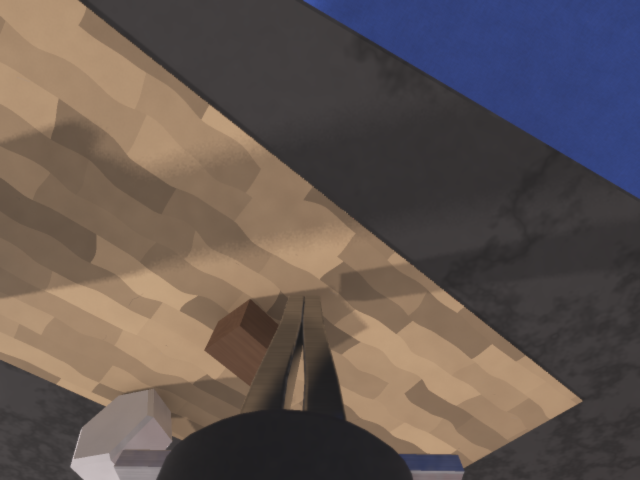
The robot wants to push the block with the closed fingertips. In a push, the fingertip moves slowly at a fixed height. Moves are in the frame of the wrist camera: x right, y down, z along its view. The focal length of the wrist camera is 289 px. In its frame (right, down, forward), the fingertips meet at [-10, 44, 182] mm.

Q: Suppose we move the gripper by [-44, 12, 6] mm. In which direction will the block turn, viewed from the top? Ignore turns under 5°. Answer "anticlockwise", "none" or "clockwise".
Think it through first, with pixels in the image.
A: The push goes from [304, 309] to [237, 325].
In the image, it goes mostly left.
The center of mass is at [251, 343].
The push's line passes above the center of mass.
Pushing left, above the center of mass, turns it counterclockwise.
Answer: anticlockwise

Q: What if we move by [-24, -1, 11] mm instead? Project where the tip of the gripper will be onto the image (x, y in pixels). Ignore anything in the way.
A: [269, 304]

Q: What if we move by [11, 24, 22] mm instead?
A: [322, 335]

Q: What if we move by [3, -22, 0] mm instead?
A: [309, 275]
